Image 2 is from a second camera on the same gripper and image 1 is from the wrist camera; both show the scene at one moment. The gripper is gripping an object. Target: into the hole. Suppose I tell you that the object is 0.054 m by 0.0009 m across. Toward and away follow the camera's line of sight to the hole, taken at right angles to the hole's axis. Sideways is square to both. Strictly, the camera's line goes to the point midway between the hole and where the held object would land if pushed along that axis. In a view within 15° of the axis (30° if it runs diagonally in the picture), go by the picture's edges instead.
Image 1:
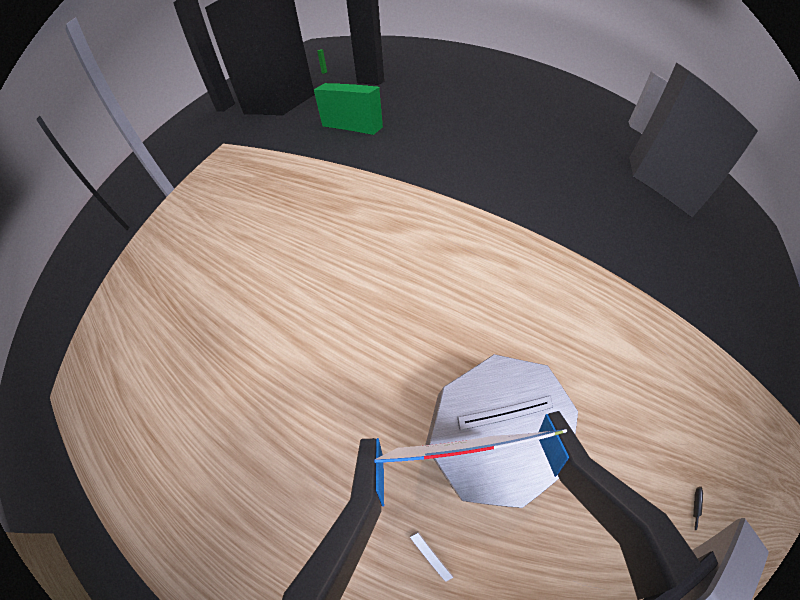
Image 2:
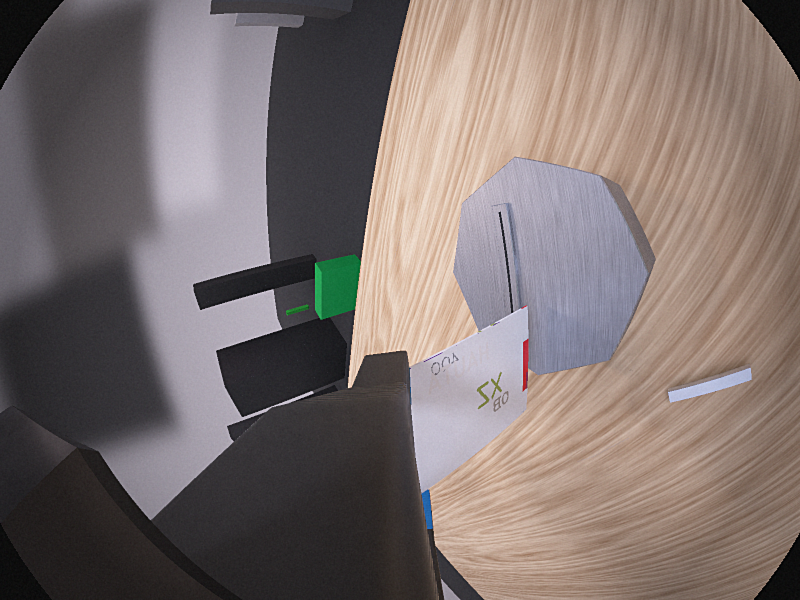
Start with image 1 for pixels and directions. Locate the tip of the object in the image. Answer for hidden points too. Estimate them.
(446, 443)
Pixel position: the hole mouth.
(508, 412)
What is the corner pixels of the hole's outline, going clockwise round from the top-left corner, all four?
(466, 420), (546, 401), (546, 403), (466, 423)
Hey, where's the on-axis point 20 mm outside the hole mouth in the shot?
(520, 409)
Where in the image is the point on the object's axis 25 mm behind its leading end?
(451, 444)
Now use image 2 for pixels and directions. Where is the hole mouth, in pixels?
(508, 272)
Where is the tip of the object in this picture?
(527, 362)
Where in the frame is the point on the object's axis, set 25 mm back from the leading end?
(494, 388)
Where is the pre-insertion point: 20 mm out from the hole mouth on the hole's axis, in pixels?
(481, 281)
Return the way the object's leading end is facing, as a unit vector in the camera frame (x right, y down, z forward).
[0.81, -0.29, 0.52]
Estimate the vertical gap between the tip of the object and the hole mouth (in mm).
4.6
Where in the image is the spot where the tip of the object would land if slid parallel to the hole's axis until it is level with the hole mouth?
(532, 358)
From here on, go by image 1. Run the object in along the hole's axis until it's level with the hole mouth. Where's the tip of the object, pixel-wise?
(445, 443)
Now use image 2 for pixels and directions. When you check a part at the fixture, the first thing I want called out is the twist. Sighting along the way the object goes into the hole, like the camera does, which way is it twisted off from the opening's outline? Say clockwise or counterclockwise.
clockwise
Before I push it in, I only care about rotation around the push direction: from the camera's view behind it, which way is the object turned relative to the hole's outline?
Clockwise
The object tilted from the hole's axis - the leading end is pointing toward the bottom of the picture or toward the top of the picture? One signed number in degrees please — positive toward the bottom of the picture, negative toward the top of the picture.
-1
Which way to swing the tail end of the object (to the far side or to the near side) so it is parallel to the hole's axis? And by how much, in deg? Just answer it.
1 degree to the near side
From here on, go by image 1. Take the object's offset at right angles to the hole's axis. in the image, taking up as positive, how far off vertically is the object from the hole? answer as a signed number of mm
-15.4 mm
